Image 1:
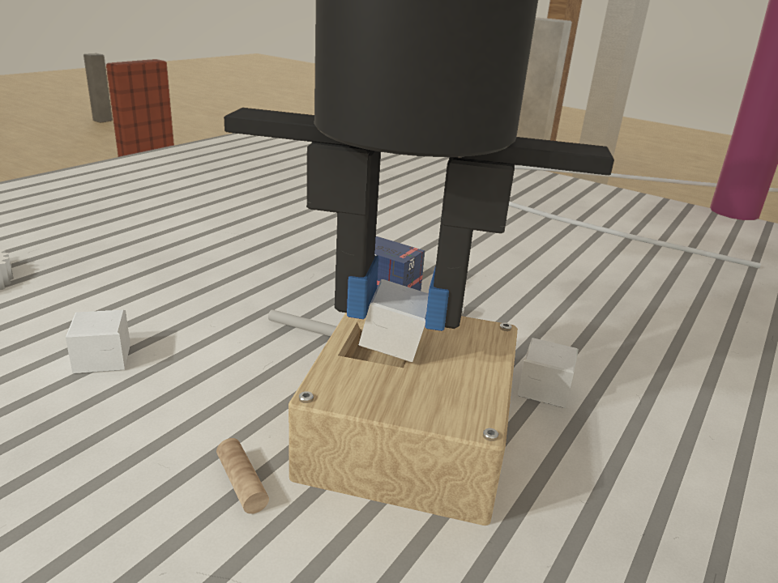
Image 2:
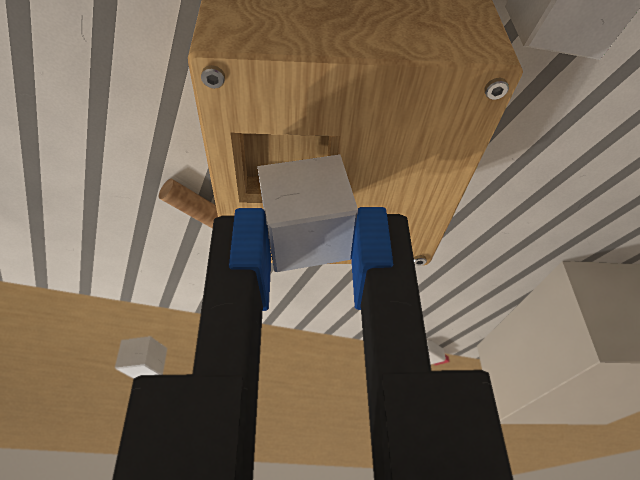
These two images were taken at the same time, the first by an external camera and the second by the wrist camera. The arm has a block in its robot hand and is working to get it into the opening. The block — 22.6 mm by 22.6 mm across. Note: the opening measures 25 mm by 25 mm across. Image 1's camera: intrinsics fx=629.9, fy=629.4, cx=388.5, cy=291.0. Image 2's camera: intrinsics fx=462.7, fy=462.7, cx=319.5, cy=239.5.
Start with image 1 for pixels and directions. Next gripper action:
Tilt the block's rear end 10.5° left, pivoting on its leading end. Turn it 3.0° clockwise, as seen from its rear end. Shift the block 4 mm left and 3 mm farther from the camera. Then push it straight in.

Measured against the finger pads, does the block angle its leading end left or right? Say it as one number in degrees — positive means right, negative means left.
-10.6
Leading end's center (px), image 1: (390, 340)
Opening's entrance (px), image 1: (380, 343)
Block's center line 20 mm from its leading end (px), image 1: (402, 300)
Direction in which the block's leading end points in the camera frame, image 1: [-0.25, 0.85, 0.47]
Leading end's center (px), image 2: (299, 185)
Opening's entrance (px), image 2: (285, 172)
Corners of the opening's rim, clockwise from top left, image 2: (238, 138), (332, 141), (325, 200), (245, 198)
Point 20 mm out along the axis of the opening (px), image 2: (283, 227)
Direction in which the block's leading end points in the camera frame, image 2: [-0.20, -0.81, 0.55]
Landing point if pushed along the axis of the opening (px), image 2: (299, 176)
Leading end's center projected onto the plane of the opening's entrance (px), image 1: (389, 347)

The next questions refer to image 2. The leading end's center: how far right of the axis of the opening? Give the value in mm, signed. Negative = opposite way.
4

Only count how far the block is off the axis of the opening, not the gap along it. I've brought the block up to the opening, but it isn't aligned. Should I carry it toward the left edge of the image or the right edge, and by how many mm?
The left edge, 4 mm

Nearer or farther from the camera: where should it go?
nearer

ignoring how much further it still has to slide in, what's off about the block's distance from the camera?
it's too far
